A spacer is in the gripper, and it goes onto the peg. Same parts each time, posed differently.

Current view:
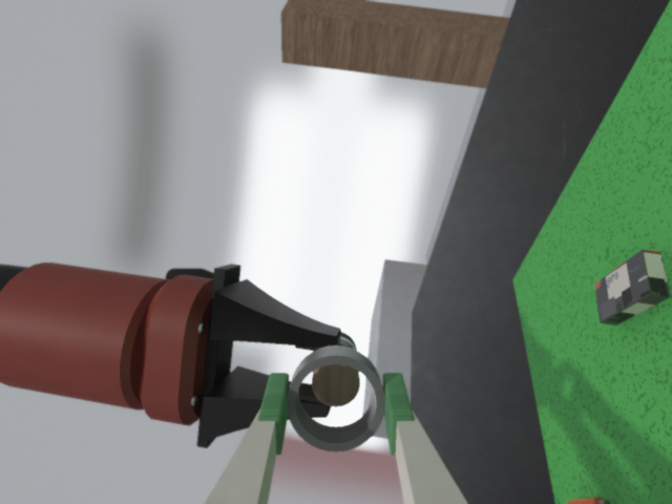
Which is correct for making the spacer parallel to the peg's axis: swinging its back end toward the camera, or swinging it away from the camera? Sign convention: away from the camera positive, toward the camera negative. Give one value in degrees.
0

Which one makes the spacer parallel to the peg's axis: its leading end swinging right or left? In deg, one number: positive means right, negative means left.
0

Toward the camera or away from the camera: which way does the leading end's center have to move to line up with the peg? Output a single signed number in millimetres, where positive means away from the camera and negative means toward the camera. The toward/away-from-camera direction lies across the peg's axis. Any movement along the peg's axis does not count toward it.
0.0
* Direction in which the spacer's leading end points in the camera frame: [0.00, -0.07, 1.00]

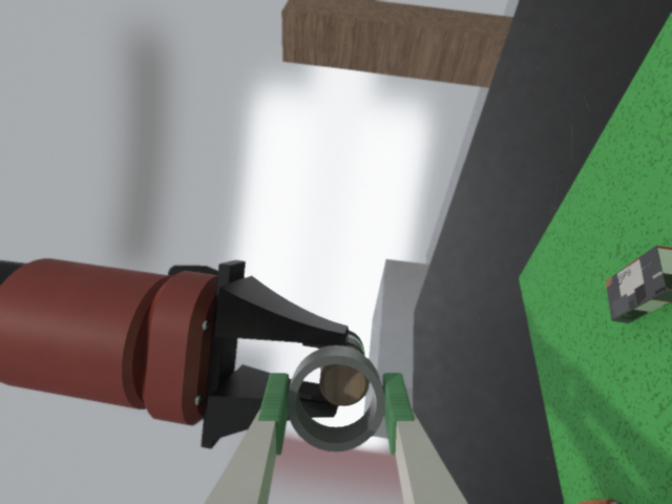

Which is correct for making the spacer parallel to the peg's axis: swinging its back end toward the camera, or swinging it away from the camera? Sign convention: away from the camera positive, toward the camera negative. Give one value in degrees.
0

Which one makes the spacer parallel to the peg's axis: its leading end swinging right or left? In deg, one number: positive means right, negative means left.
0

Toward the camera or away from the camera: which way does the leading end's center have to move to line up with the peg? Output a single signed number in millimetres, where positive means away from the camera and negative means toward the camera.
-2.5
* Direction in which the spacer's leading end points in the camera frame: [0.00, -0.07, 1.00]

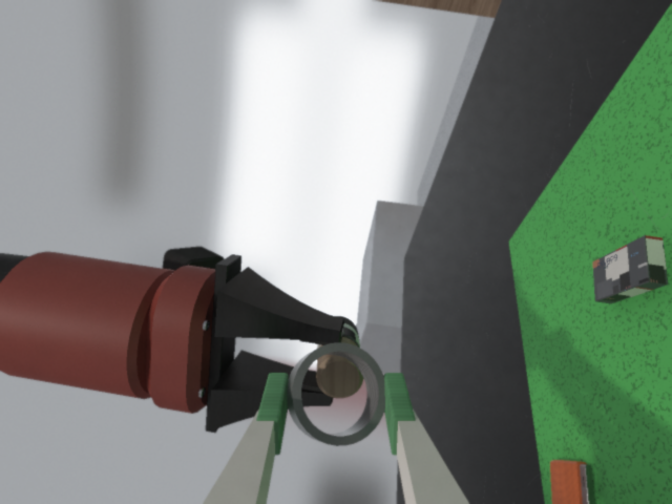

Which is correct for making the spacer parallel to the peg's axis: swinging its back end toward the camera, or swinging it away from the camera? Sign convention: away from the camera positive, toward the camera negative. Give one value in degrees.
30

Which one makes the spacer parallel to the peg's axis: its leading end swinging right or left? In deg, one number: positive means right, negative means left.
16

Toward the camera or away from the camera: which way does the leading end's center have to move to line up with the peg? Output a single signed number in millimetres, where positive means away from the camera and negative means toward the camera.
0.2
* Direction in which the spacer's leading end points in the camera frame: [-0.27, 0.31, 0.91]

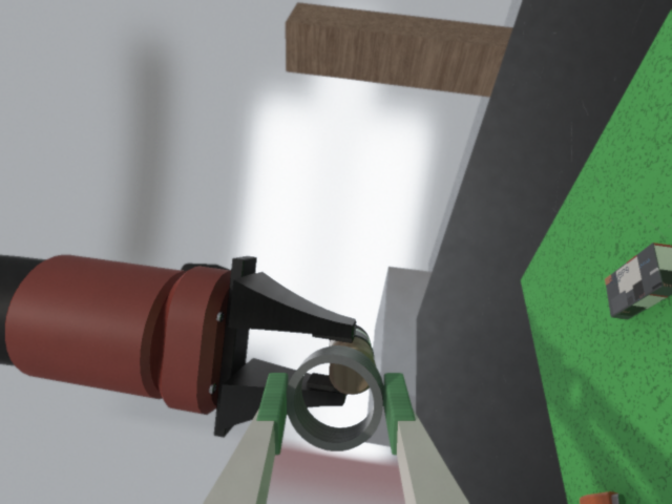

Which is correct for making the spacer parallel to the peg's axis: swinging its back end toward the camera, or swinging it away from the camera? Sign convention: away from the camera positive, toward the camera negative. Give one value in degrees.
0

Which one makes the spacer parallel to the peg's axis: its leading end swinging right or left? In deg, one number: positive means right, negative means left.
-8

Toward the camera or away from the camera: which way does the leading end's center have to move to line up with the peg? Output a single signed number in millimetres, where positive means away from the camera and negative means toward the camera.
-4.6
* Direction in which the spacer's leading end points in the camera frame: [0.14, -0.04, 0.99]

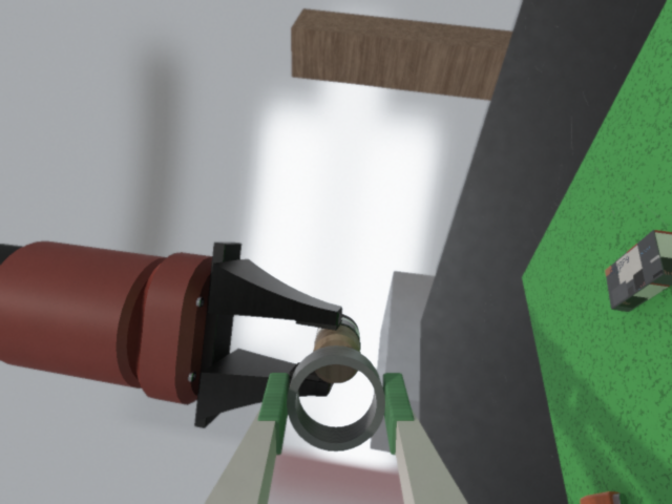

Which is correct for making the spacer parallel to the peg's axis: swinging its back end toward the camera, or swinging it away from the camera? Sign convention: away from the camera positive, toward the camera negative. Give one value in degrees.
-2

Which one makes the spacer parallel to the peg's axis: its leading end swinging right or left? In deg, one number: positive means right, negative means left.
1

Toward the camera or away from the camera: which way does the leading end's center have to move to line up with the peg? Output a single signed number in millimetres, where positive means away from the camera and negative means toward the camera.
-12.8
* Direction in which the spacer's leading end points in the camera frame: [0.00, -0.07, 1.00]

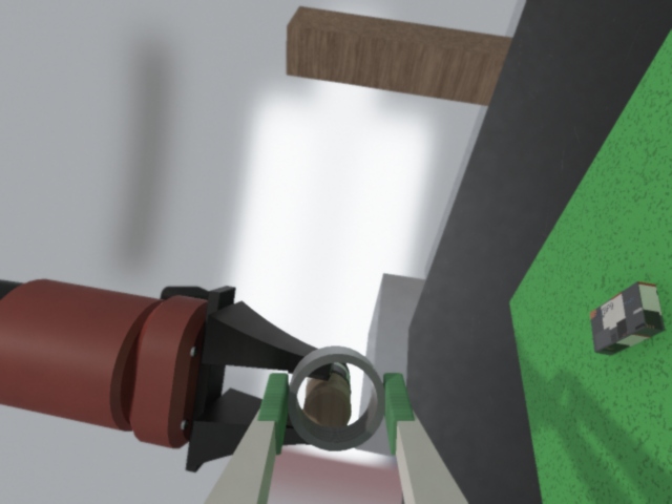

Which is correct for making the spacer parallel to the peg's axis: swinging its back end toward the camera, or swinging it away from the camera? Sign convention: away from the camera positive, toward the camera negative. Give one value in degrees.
1

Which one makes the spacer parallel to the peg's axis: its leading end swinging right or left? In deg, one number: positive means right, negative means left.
4

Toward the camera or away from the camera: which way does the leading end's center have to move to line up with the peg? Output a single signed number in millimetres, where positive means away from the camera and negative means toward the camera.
11.7
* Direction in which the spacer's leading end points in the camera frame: [-0.07, -0.02, 1.00]

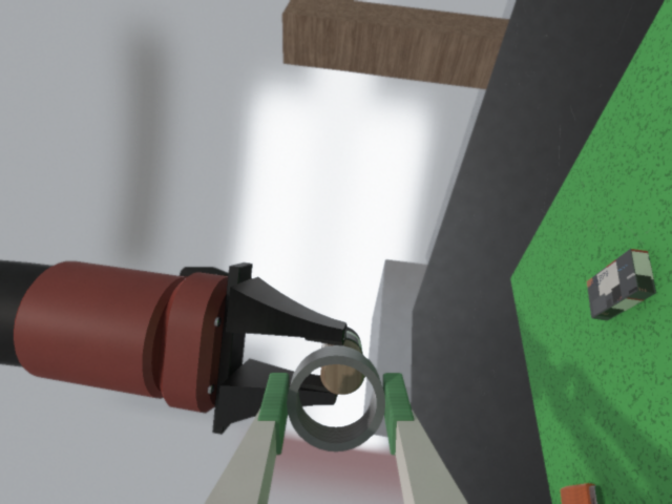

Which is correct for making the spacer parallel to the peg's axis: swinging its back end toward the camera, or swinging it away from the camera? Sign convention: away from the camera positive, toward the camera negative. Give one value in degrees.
0

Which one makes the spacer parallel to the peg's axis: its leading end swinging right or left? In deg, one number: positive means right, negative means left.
0

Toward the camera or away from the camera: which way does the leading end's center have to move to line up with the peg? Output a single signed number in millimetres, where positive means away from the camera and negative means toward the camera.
0.4
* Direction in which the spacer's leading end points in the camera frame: [-0.01, -0.07, 1.00]
